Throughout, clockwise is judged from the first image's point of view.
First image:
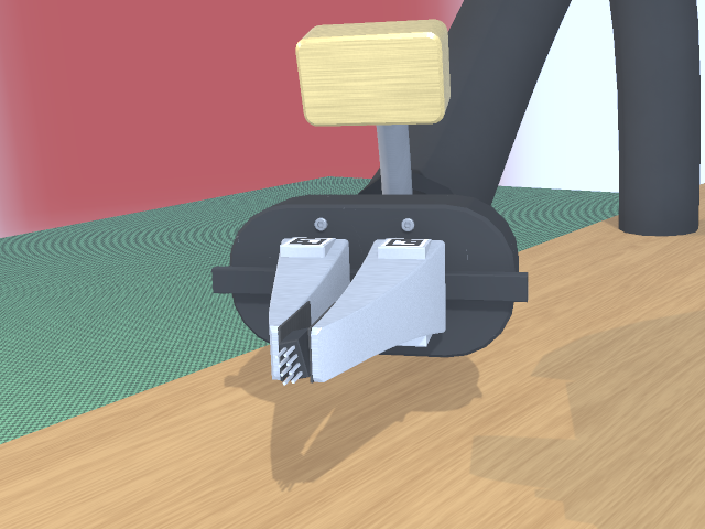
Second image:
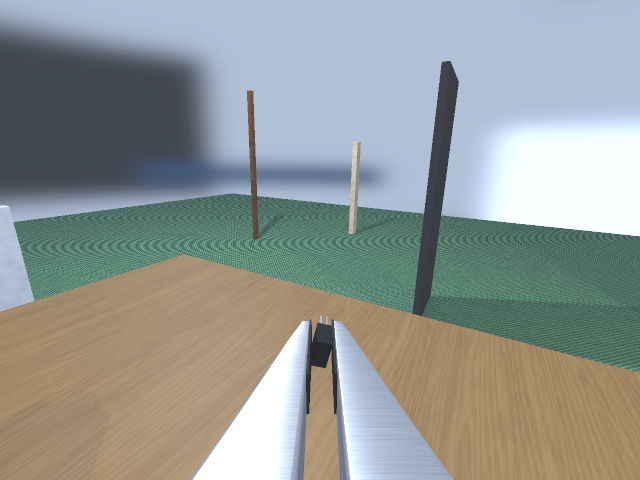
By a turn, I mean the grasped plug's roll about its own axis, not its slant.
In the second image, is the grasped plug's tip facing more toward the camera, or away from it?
away

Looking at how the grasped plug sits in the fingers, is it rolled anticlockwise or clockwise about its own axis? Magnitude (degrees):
anticlockwise, 13.7 deg

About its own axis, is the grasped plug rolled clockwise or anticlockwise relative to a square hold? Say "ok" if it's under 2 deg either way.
anticlockwise
